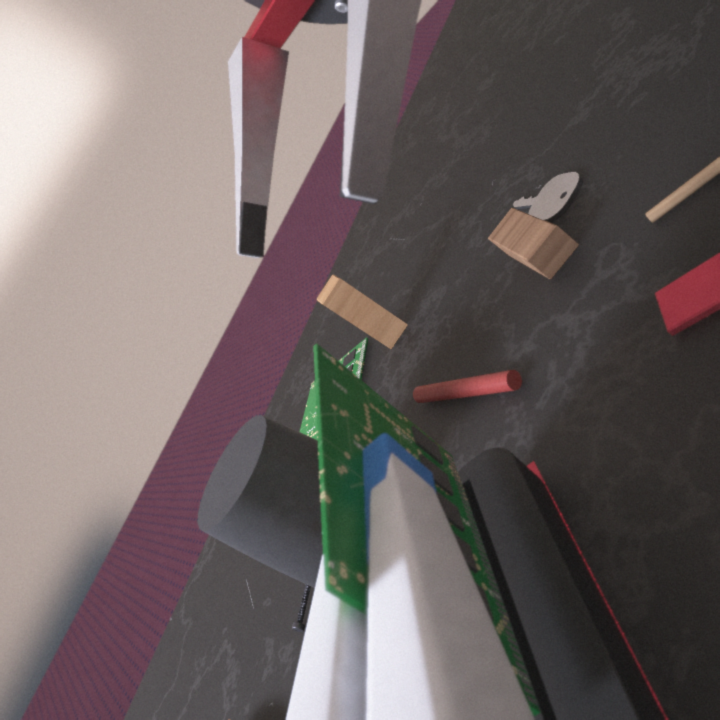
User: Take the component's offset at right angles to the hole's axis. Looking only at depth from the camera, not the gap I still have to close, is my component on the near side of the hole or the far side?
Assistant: It's on the far side.

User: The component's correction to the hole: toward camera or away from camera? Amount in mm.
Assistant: Toward camera, 7 mm.

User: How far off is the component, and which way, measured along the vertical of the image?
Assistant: 4 mm toward the top

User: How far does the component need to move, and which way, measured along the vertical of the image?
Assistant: 4 mm toward the bottom
